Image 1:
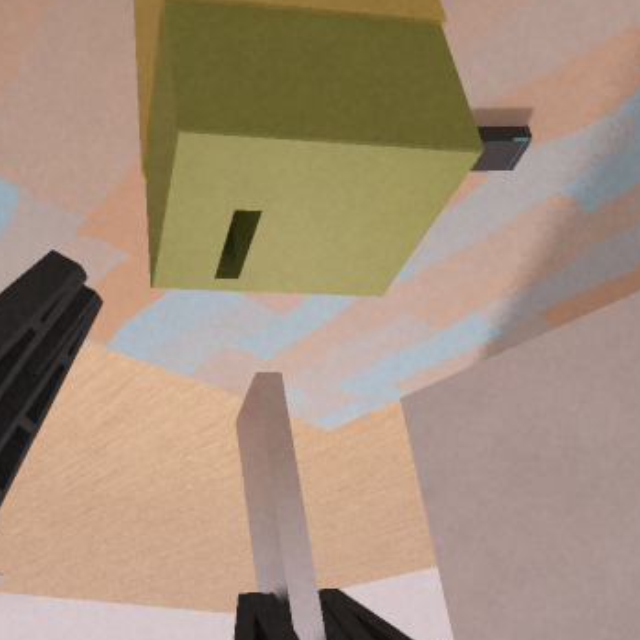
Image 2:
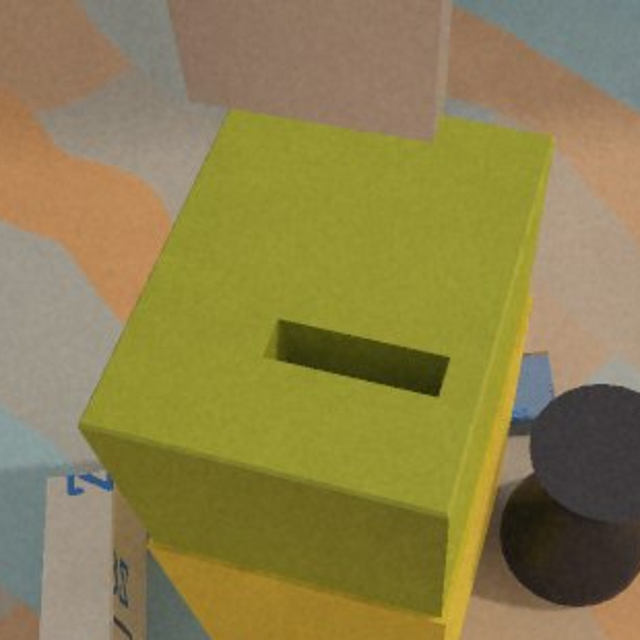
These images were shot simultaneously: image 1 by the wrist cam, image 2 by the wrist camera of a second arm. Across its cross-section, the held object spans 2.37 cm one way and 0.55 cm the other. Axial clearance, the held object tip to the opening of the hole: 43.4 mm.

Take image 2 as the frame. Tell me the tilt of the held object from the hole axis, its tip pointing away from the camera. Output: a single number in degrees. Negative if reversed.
-1
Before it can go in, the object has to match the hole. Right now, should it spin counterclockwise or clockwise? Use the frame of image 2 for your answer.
clockwise
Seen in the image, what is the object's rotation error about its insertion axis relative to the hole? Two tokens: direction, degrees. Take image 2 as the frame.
anticlockwise 3
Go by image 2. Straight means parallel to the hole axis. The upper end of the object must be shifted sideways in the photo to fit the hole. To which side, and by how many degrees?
Left, 2°
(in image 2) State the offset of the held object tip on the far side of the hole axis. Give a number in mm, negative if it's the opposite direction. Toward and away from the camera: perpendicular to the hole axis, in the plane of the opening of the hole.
+0.5
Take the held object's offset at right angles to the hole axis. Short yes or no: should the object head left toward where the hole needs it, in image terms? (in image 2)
No
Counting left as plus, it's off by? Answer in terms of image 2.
1.2 mm
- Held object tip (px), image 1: (256, 397)
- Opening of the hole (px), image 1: (236, 247)
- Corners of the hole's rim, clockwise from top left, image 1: (234, 209), (262, 211), (238, 279), (214, 278)
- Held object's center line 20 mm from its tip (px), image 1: (269, 483)
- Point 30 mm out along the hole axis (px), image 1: (248, 349)
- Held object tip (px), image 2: (317, 103)
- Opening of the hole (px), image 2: (356, 357)
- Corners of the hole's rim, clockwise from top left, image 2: (277, 318), (450, 357), (438, 397), (262, 357)
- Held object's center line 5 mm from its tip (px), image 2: (313, 58)
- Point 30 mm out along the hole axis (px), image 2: (340, 204)
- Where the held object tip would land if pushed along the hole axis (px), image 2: (347, 354)
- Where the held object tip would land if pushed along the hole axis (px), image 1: (238, 243)
